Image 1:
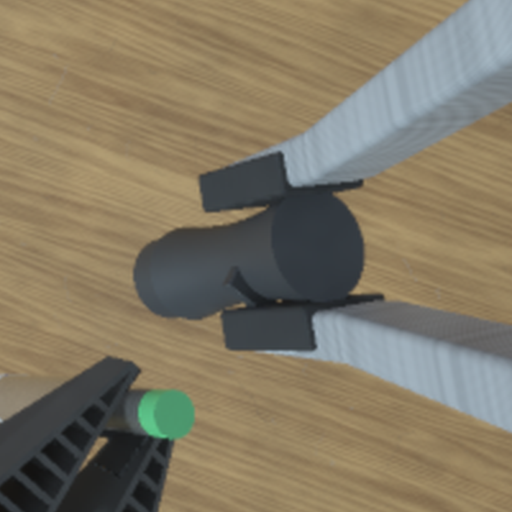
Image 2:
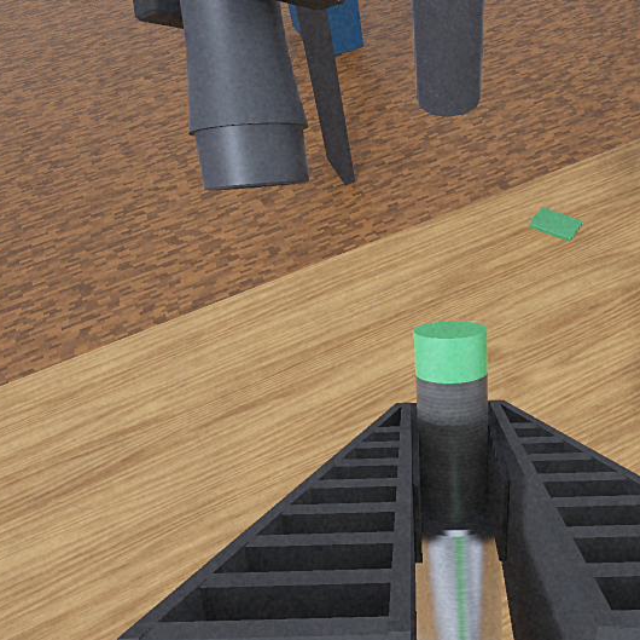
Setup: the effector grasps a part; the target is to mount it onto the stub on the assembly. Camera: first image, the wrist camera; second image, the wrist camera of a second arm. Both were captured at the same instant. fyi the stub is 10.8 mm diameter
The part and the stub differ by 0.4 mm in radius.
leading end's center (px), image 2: [258, 186]
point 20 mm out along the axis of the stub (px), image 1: [230, 419]
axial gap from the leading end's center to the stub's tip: 21.3 mm
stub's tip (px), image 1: [174, 414]
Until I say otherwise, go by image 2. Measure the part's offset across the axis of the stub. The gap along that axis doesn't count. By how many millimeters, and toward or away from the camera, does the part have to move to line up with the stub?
15.7 mm toward the camera.
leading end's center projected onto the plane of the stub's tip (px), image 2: [273, 318]
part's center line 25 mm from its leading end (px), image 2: [231, 8]
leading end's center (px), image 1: [167, 278]
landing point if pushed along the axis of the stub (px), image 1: [114, 286]
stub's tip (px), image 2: [450, 329]
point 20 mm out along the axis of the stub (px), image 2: [446, 187]
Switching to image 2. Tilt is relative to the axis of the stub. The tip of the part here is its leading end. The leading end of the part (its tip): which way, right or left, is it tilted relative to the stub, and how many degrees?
Right, 2°
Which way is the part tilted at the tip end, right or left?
Right
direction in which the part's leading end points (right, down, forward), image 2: [0.08, 0.96, 0.28]
